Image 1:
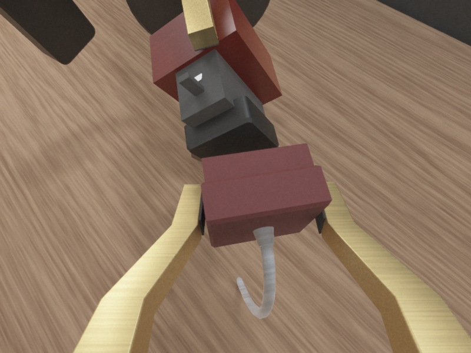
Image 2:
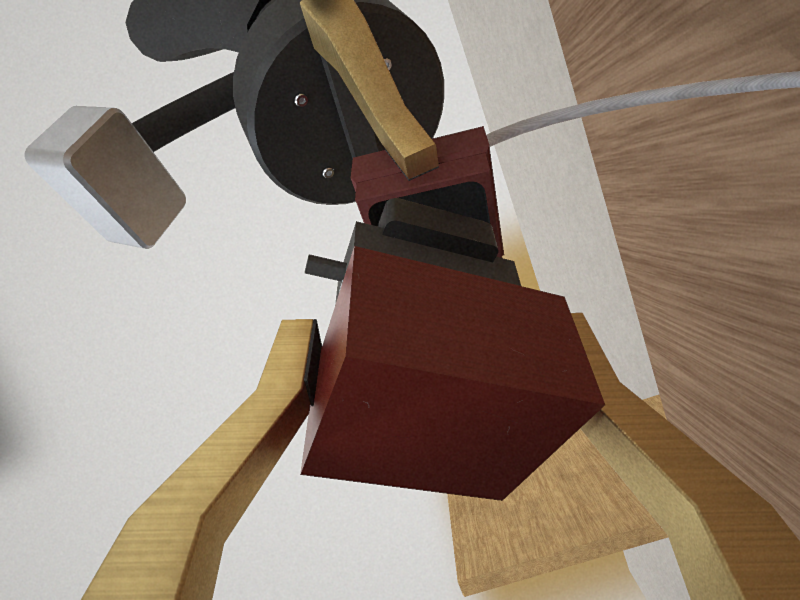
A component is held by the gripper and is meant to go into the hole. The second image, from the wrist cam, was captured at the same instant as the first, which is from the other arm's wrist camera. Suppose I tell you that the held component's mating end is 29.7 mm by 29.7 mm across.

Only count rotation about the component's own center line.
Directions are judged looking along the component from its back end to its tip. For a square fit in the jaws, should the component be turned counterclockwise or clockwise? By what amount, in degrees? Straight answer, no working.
Counterclockwise, 19.2°

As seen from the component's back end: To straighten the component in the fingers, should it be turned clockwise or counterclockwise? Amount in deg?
Counterclockwise, 19.2°

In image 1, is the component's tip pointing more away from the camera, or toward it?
Toward
